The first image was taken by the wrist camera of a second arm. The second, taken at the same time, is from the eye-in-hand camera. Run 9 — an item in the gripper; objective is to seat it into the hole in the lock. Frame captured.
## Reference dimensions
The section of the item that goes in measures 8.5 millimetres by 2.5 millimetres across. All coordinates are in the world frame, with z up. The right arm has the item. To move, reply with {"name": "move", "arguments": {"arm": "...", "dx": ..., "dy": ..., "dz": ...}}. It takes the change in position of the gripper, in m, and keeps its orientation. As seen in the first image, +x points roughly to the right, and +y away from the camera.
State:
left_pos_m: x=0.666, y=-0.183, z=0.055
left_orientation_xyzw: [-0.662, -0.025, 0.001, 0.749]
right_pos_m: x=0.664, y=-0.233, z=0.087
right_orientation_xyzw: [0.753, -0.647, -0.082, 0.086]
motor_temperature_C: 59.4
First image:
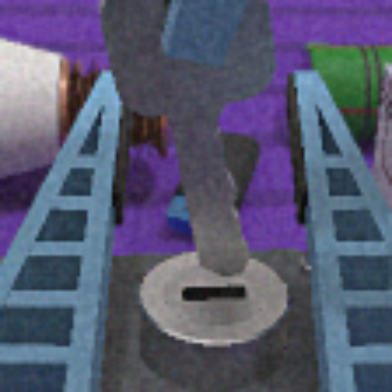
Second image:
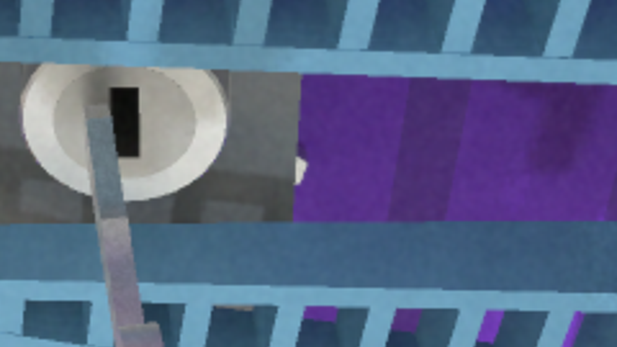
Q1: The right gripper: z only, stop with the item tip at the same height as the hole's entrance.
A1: {"name": "move", "arguments": {"arm": "right", "dx": 0.000, "dy": 0.000, "dz": -0.002}}

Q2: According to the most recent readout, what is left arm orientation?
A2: [-0.662, -0.025, 0.001, 0.749]
